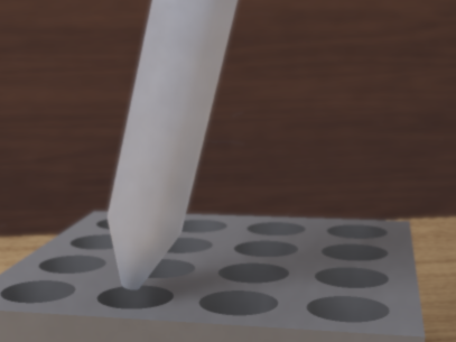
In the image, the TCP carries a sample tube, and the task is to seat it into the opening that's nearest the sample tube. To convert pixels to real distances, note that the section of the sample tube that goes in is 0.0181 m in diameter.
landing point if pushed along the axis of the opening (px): [130, 297]
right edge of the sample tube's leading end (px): [139, 288]
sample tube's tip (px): [130, 286]
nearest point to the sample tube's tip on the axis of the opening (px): [135, 285]

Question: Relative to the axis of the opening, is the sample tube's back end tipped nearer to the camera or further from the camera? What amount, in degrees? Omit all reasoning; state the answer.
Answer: nearer, 4 degrees

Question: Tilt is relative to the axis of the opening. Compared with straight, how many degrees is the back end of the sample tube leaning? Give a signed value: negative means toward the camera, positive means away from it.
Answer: -4°
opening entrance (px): [135, 296]
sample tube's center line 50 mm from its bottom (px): [175, 83]

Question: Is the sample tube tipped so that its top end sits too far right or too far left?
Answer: right
